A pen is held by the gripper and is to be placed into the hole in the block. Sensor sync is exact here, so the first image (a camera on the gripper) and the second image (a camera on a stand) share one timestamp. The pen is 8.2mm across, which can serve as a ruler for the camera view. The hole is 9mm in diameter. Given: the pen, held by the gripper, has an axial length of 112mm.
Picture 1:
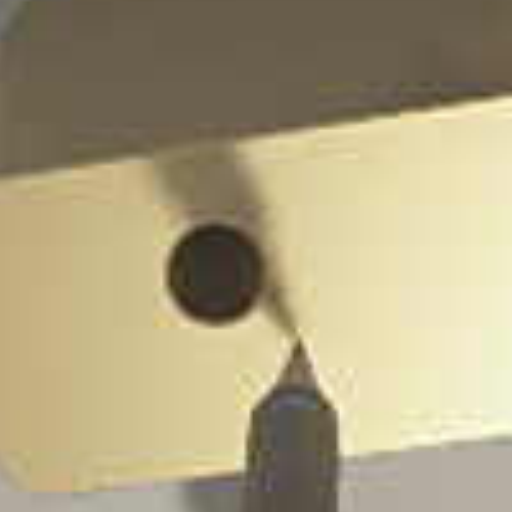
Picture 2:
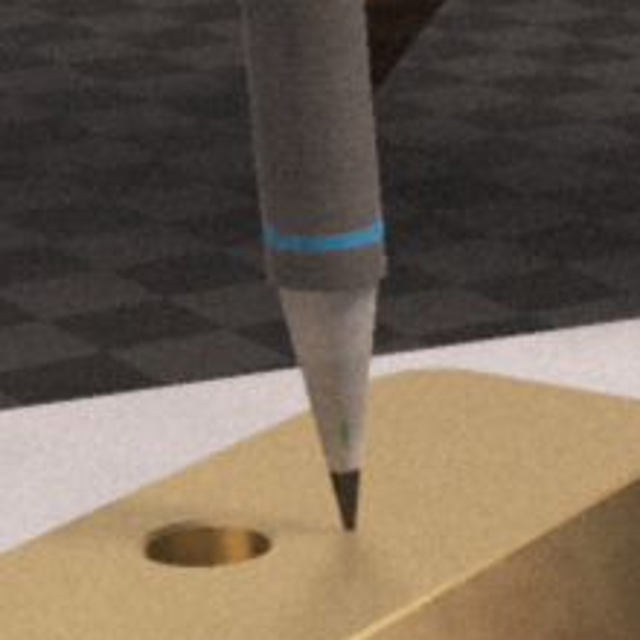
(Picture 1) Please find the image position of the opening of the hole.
[215, 276]
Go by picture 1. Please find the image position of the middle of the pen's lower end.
[298, 345]
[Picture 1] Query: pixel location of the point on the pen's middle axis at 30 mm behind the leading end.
[290, 485]
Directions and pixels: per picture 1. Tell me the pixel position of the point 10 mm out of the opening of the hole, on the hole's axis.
[210, 322]
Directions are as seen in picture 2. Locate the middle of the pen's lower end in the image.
[350, 528]
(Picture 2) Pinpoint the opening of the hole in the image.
[207, 542]
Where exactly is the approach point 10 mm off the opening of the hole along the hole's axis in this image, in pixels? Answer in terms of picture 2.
[197, 410]
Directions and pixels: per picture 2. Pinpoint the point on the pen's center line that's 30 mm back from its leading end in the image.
[312, 119]
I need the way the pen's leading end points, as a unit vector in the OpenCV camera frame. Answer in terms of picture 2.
[0.02, 0.93, 0.37]
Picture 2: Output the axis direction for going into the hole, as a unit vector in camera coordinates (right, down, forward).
[-0.02, 0.92, 0.39]
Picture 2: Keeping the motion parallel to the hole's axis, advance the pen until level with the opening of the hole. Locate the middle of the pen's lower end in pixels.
[350, 530]
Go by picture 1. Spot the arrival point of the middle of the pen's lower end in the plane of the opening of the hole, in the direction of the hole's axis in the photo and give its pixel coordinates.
[298, 344]
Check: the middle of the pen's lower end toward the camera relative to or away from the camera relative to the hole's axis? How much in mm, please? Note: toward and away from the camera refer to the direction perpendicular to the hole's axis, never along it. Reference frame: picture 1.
Away, 5.9 mm
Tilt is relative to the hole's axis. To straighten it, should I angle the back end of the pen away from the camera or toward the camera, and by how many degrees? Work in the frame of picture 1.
Away from the camera, 2 degrees
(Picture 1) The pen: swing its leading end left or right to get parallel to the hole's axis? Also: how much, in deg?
0°
